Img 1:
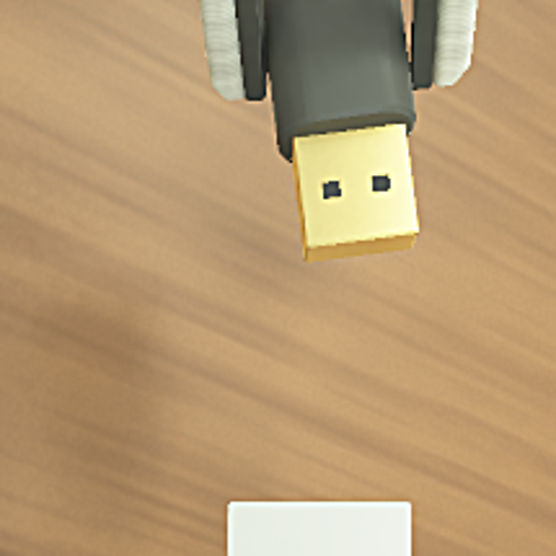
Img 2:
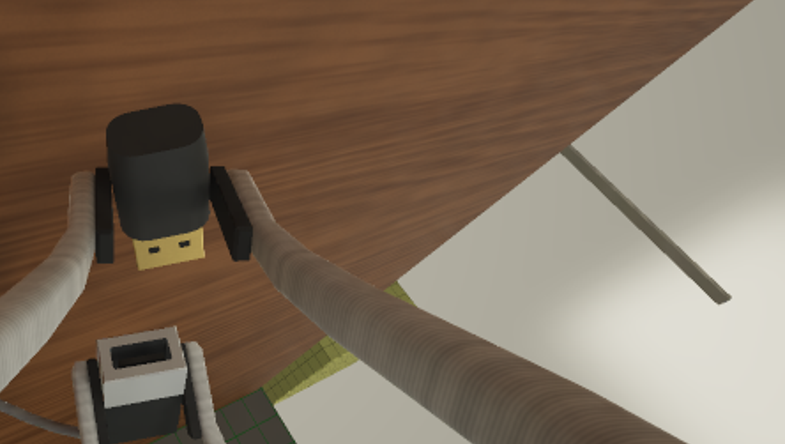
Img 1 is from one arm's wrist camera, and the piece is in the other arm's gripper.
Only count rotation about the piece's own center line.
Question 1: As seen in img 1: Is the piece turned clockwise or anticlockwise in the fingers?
Clockwise
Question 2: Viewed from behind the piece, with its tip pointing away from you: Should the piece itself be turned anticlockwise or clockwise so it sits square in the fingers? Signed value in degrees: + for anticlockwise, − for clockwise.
-7.0
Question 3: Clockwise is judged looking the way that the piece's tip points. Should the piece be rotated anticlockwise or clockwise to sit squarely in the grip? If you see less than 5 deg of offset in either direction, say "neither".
Clockwise
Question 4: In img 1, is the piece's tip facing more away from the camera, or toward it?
Toward
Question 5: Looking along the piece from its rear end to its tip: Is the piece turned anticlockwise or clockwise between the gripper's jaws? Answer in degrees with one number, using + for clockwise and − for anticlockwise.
-7.0
